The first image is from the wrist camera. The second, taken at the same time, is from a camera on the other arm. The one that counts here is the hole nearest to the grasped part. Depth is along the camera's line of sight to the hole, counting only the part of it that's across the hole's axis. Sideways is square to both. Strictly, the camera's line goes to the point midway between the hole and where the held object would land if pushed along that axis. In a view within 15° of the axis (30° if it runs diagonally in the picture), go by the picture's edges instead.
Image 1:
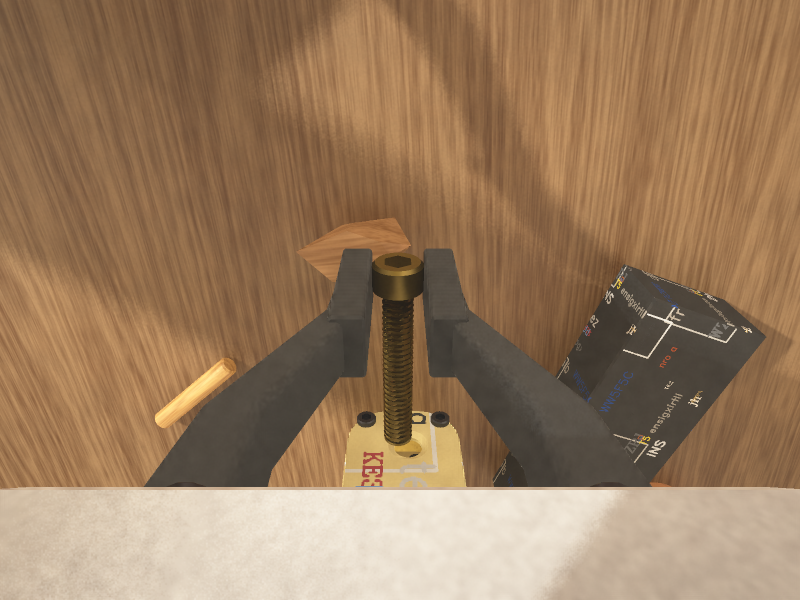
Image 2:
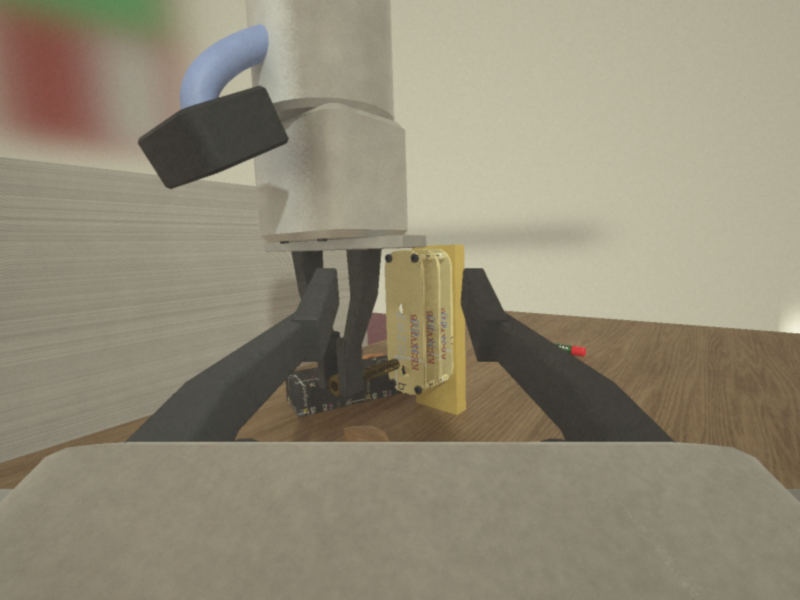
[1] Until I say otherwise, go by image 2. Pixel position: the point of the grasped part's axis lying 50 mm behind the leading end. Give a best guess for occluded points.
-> [339, 384]
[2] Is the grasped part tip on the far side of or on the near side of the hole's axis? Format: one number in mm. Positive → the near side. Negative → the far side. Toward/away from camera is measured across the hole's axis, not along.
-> 7
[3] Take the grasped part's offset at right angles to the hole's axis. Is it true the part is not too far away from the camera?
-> Yes
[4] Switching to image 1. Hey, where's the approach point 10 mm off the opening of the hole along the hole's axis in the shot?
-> [408, 418]
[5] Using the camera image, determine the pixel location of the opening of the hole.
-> [408, 444]
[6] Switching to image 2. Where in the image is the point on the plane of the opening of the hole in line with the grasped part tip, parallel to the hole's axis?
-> [406, 359]
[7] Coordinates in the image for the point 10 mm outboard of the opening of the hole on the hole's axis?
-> [394, 375]
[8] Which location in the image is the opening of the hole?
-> [403, 371]
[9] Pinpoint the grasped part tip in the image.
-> [396, 363]
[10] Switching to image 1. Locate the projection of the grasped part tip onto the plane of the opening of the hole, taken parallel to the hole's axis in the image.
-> [397, 467]
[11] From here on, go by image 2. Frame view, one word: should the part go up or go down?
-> down
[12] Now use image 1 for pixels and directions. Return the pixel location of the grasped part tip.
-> [397, 436]
